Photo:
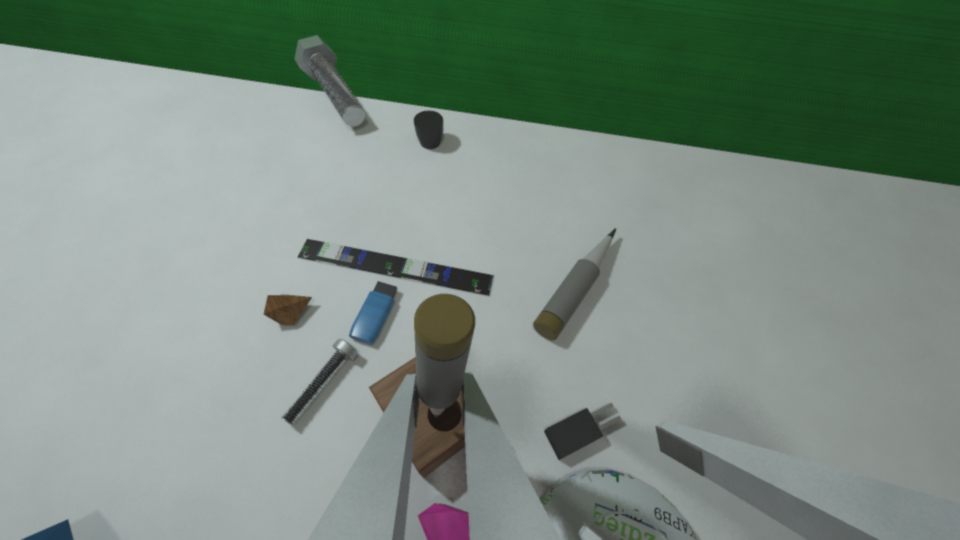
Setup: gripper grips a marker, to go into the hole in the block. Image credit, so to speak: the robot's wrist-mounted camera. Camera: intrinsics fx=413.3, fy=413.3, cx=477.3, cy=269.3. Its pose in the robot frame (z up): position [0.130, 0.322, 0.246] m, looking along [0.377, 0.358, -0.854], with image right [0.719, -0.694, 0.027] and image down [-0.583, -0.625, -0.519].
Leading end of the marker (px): [436, 415]
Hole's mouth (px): [444, 413]
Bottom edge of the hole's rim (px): [444, 431]
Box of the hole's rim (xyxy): [427, 395, 462, 431]
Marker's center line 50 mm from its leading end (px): [439, 380]
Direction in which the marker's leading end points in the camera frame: [-0.11, 0.56, 0.82]
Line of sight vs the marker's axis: 15°
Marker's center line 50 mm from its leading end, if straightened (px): [428, 387]
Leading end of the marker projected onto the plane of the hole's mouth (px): [438, 421]
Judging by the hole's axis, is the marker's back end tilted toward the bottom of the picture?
No
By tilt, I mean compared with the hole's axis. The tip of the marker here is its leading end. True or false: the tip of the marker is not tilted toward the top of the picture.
True
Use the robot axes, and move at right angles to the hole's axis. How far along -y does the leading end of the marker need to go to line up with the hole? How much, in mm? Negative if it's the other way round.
-0.7
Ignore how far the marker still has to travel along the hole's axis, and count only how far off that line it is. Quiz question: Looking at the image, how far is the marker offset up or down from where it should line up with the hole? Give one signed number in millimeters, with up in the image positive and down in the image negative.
-4.1 mm
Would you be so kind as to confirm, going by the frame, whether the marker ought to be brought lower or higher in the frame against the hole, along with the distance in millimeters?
Higher, 4.1 mm
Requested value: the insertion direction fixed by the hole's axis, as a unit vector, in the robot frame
[0.00, 0.00, -1.00]
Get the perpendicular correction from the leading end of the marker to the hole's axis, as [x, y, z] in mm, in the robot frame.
[5.2, 0.7, 0.0]
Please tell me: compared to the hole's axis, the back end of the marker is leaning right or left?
Right
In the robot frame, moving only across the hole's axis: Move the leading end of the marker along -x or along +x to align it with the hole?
+x
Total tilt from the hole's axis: 6°
